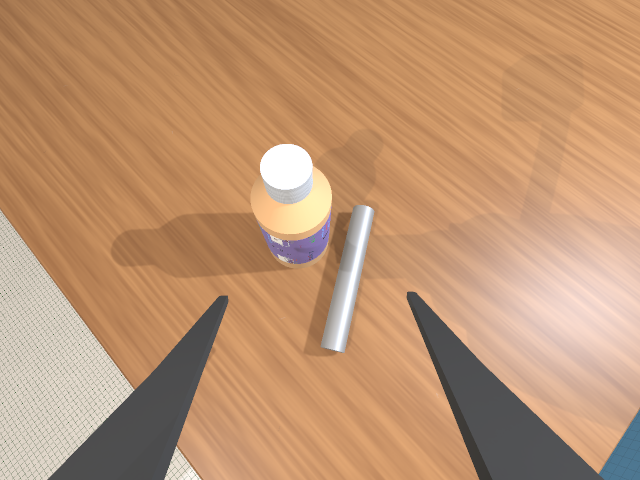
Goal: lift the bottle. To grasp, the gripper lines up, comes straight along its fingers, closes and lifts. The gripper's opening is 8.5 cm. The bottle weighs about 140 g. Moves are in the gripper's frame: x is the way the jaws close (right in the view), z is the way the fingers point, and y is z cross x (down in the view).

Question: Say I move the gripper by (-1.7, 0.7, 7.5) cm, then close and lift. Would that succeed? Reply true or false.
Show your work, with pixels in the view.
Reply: Open fingertips: (229, 242) and (354, 240)
Their height above the table: 5.7 cm
Way in: clear.
The fingers overlap it by 0.8 cm from their tips.
They meet a corner or a slope.
That's too steep for friction to hold.
Answer: false
